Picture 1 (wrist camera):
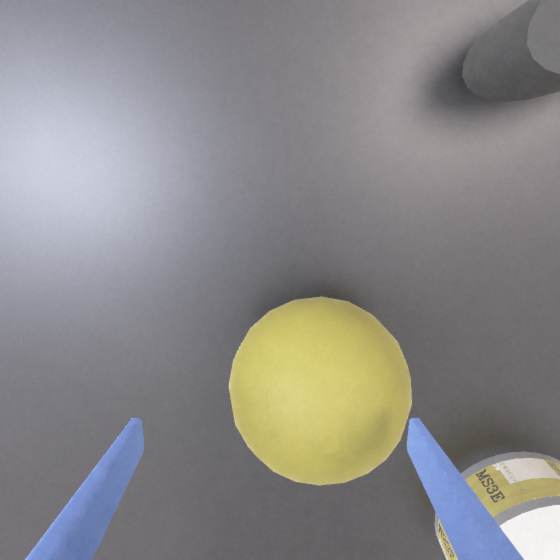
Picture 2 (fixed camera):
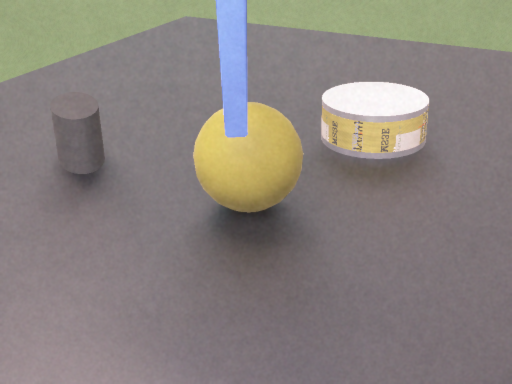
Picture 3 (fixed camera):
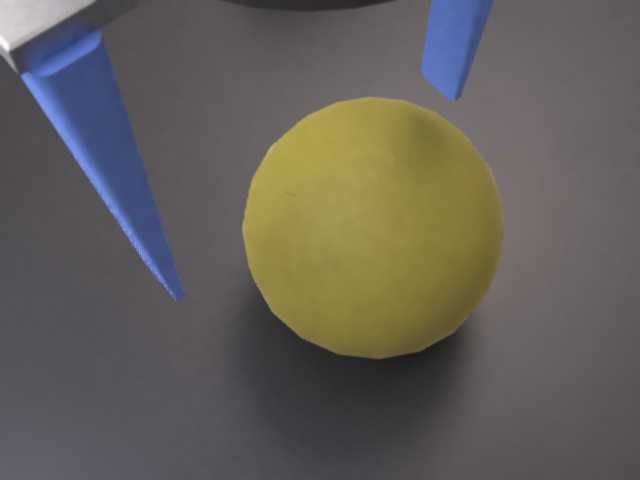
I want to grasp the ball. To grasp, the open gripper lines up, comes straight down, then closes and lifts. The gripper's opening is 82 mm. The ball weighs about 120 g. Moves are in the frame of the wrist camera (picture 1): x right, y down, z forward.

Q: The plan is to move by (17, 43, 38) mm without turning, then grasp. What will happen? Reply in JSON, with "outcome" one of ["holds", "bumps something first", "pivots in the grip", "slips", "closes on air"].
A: {"outcome": "closes on air"}
